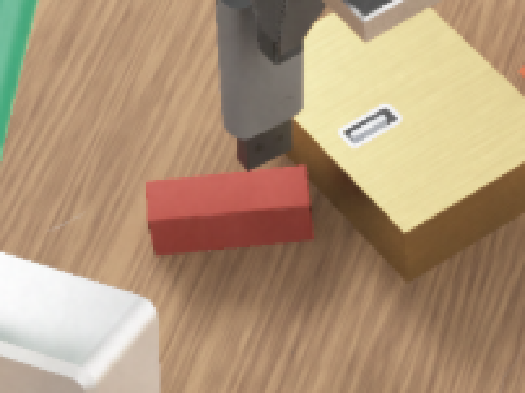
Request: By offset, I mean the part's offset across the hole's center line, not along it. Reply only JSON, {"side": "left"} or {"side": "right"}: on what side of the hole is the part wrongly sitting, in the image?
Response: {"side": "left"}
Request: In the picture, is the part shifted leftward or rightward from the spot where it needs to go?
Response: It's shifted leftward.
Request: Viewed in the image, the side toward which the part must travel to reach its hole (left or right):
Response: Right
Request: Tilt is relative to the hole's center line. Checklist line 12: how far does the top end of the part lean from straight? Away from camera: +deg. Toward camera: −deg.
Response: 2°
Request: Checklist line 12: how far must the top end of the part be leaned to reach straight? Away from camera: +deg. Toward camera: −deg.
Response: -2°
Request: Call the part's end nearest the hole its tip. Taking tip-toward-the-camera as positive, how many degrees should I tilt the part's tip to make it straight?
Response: -2 degrees
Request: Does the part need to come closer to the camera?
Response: No.
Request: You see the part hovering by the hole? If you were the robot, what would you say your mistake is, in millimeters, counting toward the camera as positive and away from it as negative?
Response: +15.6 mm
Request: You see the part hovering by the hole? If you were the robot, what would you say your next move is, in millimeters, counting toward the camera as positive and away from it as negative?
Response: -15.6 mm
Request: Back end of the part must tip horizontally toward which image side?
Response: Left
